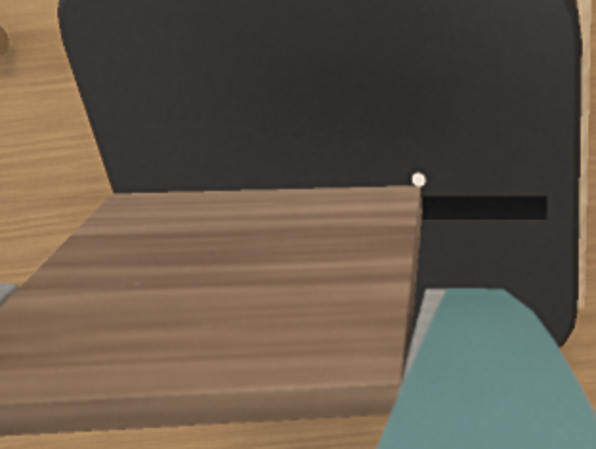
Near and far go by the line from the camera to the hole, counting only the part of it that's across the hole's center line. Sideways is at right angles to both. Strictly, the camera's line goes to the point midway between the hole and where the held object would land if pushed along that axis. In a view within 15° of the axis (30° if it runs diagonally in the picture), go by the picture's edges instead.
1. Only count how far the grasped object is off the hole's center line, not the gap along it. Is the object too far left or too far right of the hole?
left
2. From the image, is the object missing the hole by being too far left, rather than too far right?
Yes
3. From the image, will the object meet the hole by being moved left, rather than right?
No
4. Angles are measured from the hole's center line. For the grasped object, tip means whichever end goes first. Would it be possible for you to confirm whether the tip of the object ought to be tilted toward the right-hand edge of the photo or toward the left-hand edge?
It ought to be tilted toward the right-hand edge.
